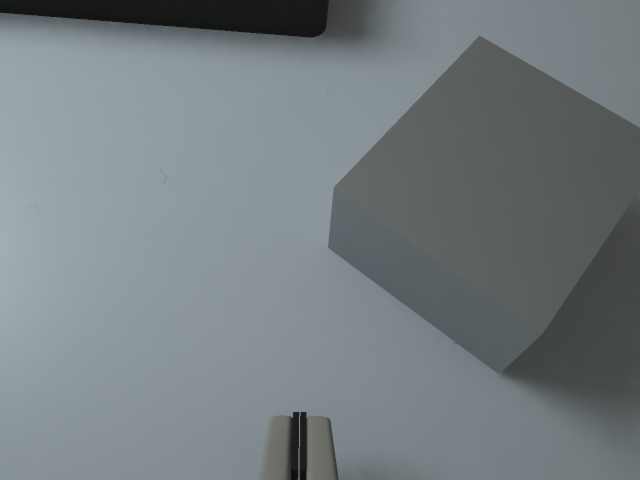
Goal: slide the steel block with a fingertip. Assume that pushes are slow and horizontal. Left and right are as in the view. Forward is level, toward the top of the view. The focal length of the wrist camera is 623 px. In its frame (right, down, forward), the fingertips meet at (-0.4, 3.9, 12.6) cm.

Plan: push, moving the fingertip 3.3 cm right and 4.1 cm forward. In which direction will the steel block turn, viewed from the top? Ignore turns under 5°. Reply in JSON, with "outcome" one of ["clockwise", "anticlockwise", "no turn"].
{"outcome": "no turn"}
